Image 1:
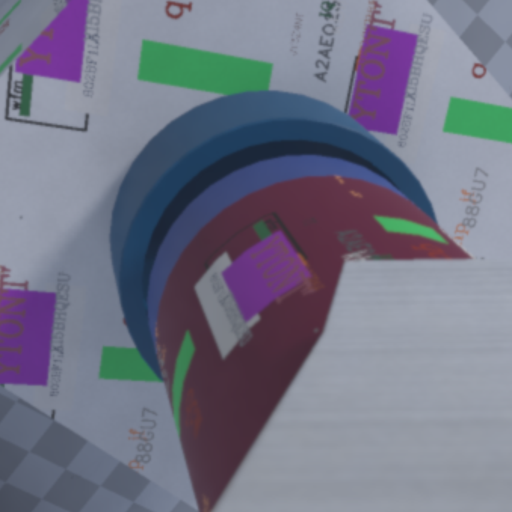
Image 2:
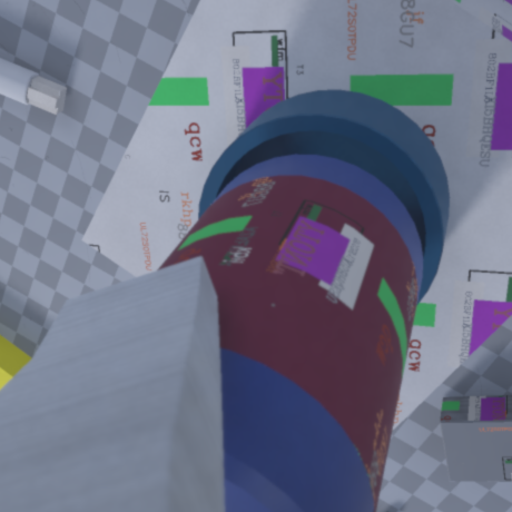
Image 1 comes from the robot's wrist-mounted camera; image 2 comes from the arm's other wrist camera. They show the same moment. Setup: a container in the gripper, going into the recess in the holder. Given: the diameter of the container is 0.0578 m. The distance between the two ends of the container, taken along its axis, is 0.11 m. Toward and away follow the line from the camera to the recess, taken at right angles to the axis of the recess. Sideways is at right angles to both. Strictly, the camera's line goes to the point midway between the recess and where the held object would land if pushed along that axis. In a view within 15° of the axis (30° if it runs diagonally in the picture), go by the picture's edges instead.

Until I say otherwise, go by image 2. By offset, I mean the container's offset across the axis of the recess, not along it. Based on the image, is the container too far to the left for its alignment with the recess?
No
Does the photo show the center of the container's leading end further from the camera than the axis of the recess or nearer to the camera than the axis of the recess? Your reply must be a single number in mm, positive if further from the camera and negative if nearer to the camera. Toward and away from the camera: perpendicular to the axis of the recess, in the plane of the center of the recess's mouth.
0
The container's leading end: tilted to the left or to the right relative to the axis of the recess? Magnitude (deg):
1° left
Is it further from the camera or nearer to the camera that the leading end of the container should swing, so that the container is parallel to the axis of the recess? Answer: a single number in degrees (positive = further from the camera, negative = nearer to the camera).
1
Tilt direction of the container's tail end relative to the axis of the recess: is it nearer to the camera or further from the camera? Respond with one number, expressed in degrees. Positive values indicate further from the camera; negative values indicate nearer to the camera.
1
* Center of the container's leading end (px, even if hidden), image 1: (297, 296)
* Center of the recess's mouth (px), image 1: (289, 279)
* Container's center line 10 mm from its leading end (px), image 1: (309, 315)
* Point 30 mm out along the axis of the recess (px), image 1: (326, 339)
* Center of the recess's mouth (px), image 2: (314, 237)
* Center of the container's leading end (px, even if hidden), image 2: (309, 258)
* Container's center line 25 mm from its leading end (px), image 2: (287, 304)
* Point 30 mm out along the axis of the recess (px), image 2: (288, 286)
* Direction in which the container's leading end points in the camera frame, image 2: [0.32, -0.50, 0.80]
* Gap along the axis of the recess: 12 mm
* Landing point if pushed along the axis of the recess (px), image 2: (318, 240)
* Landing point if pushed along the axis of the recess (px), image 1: (284, 275)
